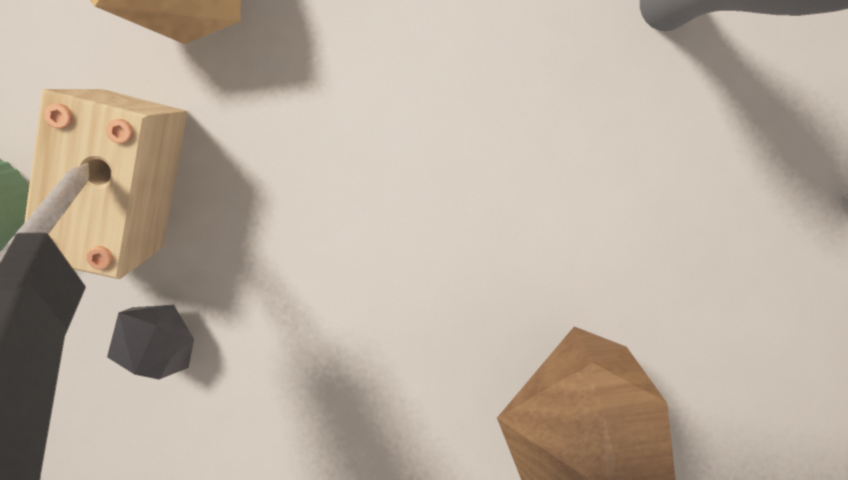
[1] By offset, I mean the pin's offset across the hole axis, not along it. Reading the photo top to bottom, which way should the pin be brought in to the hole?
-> Toward the bottom

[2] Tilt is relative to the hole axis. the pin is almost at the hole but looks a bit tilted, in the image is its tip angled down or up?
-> its tip is angled up.

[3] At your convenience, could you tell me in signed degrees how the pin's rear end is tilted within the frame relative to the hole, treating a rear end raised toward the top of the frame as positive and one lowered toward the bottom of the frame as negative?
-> -19°
